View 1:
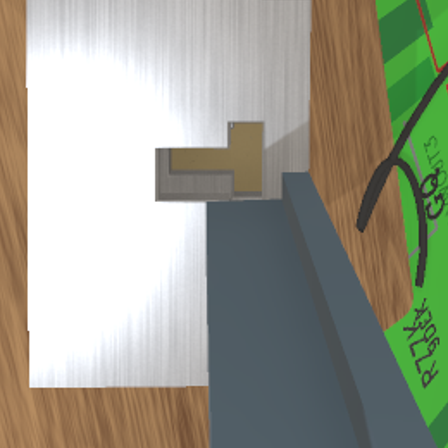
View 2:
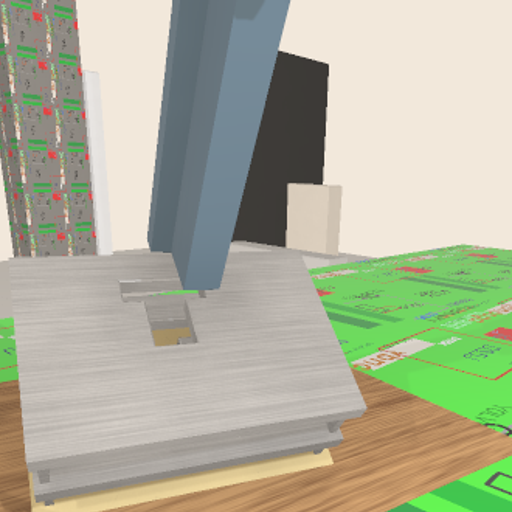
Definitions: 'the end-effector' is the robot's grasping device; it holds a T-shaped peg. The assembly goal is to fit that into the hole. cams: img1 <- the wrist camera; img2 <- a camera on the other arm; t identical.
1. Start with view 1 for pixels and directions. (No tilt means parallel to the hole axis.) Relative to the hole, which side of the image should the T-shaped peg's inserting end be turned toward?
Right
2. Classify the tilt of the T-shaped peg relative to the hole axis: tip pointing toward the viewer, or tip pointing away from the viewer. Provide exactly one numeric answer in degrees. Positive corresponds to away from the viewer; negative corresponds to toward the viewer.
-1
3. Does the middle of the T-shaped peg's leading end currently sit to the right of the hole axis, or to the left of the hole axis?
Right
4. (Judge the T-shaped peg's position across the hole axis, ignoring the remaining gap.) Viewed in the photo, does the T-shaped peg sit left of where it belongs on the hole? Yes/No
No
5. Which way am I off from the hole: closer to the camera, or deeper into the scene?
Deeper into the scene.
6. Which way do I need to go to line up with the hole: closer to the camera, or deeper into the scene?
Closer to the camera.
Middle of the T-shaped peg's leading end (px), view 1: [257, 221]
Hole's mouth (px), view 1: [209, 174]
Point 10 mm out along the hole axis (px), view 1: [206, 185]
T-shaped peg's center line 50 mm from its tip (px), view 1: [276, 315]
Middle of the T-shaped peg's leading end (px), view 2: [192, 266]
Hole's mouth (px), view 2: [168, 310]
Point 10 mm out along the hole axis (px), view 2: [171, 292]
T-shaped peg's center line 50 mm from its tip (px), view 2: [215, 141]
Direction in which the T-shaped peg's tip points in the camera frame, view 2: [-0.28, 0.63, 0.73]
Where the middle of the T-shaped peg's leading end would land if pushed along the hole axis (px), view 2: [189, 280]
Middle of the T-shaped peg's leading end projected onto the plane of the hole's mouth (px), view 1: [257, 211]
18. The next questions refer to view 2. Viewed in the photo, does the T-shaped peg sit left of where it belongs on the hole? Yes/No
No
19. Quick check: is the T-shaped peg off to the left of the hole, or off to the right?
It's off to the right.
